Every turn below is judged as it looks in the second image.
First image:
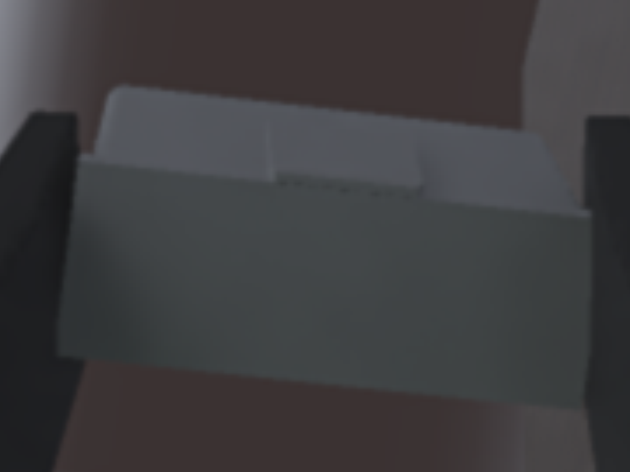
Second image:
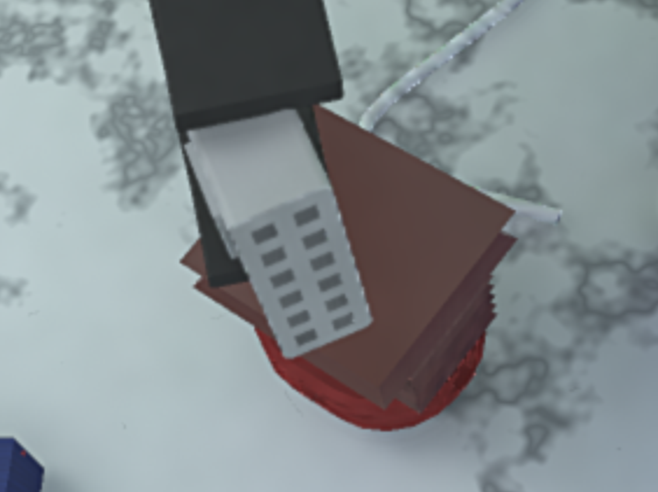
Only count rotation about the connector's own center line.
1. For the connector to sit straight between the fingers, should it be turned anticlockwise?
no
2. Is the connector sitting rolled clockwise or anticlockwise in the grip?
anticlockwise
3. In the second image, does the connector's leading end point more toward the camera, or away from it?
toward
